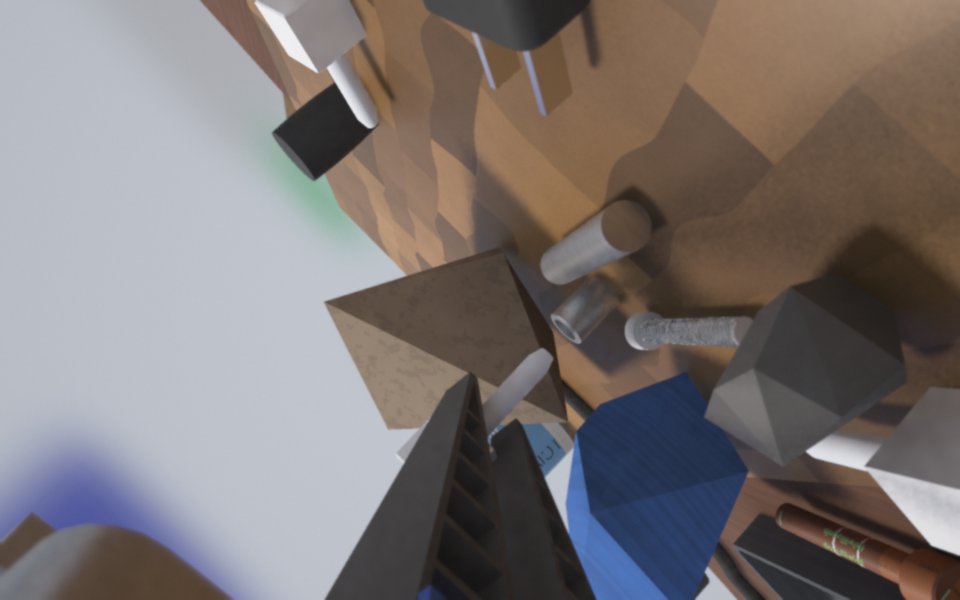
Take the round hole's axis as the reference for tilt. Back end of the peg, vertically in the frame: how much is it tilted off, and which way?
2°, down
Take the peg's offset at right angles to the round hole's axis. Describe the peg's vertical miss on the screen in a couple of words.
Too far down
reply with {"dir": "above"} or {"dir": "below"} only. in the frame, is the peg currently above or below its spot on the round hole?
{"dir": "below"}
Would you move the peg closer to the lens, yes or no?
No
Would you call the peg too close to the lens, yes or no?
Yes
